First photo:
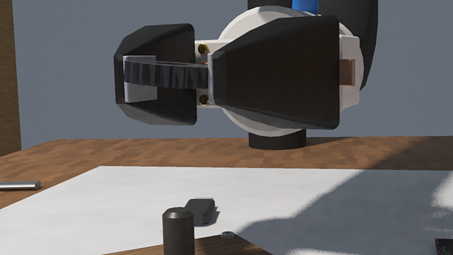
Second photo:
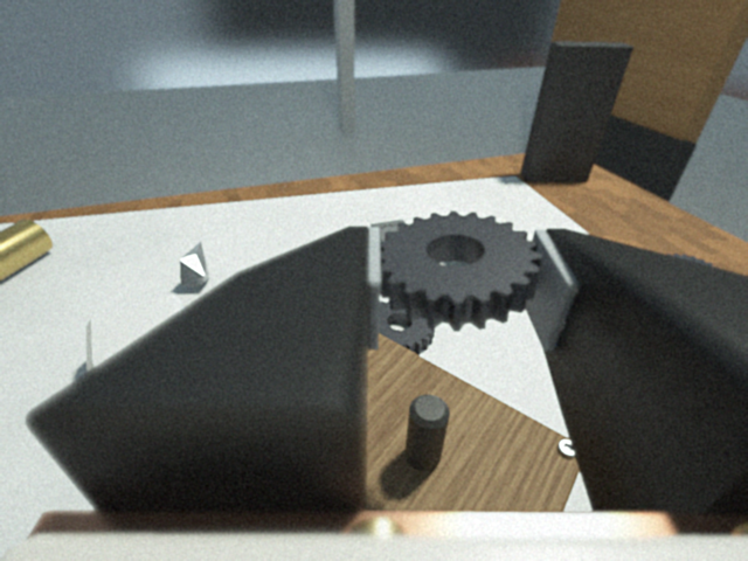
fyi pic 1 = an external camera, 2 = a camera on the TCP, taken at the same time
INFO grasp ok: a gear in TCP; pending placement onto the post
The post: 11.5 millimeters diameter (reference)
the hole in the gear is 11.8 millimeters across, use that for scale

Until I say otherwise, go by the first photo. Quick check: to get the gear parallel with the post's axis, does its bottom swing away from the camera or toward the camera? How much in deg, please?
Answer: toward, 3 deg
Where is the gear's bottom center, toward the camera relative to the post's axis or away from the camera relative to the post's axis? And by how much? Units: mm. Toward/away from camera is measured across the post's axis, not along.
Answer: away, 0.4 mm
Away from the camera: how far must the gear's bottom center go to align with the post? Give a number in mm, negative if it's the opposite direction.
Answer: -0.4
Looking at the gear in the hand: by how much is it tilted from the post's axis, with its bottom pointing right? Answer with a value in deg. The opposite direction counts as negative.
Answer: -5
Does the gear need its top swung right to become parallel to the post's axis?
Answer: no
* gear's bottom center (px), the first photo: (171, 83)
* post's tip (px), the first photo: (177, 209)
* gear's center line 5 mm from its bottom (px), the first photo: (172, 69)
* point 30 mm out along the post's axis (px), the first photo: (175, 127)
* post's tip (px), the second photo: (430, 407)
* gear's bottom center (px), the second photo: (454, 277)
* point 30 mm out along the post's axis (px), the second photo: (442, 329)
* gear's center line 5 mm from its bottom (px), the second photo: (455, 257)
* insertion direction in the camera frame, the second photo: [-0.02, 0.80, 0.60]
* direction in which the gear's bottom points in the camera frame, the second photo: [0.09, 0.79, 0.61]
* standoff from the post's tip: 45.3 mm
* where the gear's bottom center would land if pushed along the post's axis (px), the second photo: (433, 407)
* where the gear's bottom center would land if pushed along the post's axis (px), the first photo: (175, 209)
